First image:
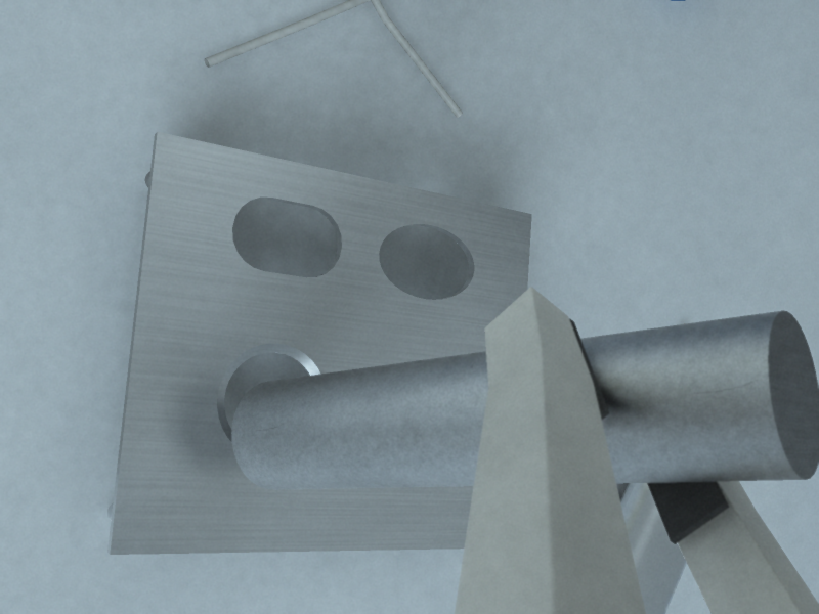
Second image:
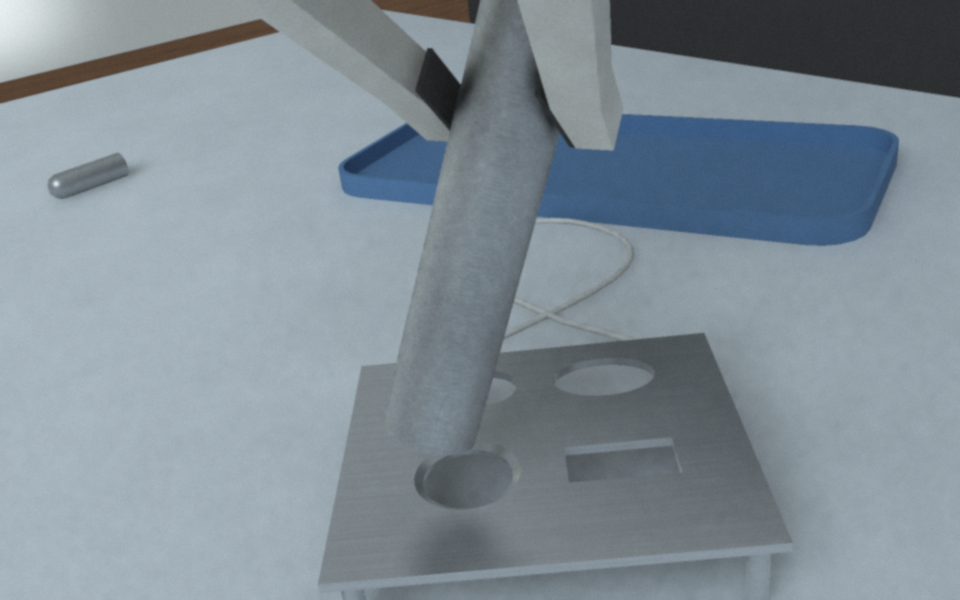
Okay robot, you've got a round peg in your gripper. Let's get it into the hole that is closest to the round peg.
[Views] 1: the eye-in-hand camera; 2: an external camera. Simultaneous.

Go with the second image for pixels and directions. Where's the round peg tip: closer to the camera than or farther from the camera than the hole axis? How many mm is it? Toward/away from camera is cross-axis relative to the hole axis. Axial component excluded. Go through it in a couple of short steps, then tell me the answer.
The second image: tip at (429, 429), hole at (467, 473)
The first image: tip at (274, 434), hole at (273, 401)
Let g be the gap along the axis, d the offset away from the second image's camera, and s the offset to the right in the second image
s ≈ -7.2 mm
In the second image it looks 11.1 mm out along the axis: 0.79 g + 0.61 d + 0.01 s = 11.1
In the first image it looks 6.7 mm across the axis (down is positive): -0.99 d - 0.13 s = 6.7
Solving: g = 18.6 mm, d = -5.8 mm
Answer: closer, 5.8 mm
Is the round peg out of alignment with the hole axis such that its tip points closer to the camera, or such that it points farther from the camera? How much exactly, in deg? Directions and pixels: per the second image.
closer, 5°
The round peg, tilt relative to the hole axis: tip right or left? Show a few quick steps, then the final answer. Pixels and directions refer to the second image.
Tip at (429, 429)
50 mm back along its center line: (481, 224)
If it were straight, that would be at (396, 229)
The difference has a component of 85.8 px right
At about 4.82 px/mm, that's 85.8 / 4.82 = 17.8 mm
Its rear end leans asin(17.8 / 50) = 21° that way, so its tip points left
Answer: left
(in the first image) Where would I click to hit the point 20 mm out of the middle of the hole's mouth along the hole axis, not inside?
(309, 404)
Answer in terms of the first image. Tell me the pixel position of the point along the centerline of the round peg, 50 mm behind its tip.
(477, 418)
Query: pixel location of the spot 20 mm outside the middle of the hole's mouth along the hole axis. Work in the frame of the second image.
(457, 405)
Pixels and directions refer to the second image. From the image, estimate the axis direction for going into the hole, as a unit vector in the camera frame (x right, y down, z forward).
[0.11, 0.88, 0.47]
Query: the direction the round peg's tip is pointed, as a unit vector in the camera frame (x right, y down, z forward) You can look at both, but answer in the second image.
[-0.24, 0.91, 0.34]
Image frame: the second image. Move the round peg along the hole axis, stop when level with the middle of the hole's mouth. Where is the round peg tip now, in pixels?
(440, 493)
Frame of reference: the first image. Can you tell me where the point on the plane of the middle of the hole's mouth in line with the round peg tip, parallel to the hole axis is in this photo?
(243, 429)
